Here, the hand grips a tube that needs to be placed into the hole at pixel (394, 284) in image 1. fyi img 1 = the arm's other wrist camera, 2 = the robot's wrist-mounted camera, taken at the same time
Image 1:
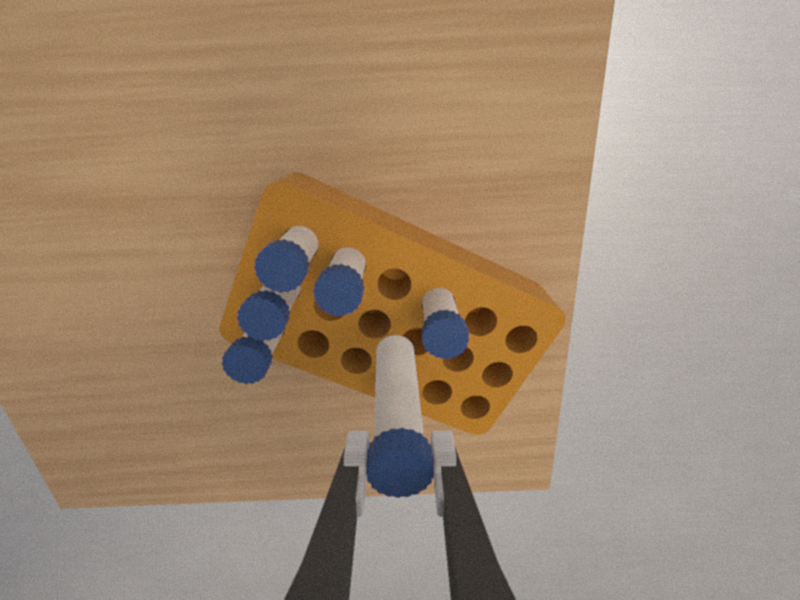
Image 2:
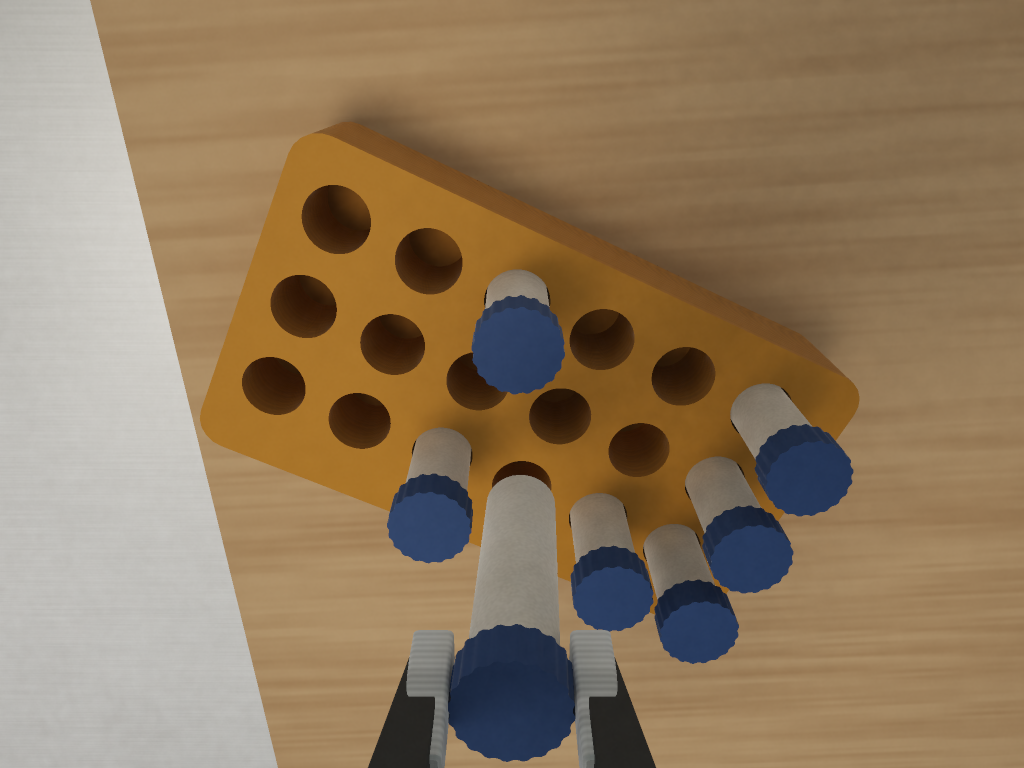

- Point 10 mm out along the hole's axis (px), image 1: (394, 292)

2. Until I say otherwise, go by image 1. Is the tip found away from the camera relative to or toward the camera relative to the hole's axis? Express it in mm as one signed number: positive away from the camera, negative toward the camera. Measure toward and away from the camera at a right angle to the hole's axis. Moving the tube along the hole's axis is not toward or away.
16.2

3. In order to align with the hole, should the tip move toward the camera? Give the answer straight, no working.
Yes
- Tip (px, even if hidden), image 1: (395, 349)
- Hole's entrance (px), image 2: (521, 487)
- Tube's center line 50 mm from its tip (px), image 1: (398, 438)
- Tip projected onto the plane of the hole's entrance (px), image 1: (395, 314)

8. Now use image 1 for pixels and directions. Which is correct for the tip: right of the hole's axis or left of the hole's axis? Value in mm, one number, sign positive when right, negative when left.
1.1

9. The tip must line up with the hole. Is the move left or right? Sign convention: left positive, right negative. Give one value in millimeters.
1.1

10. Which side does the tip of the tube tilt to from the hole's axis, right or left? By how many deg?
Left, 2°

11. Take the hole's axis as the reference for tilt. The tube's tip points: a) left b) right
a

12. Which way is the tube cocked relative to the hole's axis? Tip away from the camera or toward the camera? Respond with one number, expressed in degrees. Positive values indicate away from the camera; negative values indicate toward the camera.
-2

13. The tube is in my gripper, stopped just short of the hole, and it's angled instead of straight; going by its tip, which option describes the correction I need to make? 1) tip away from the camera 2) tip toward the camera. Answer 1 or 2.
1
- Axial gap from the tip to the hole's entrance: 34.3 mm
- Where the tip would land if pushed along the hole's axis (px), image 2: (519, 435)
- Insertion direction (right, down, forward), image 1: [0.00, -0.41, 0.91]
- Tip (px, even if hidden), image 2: (520, 503)
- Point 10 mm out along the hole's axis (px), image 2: (522, 506)
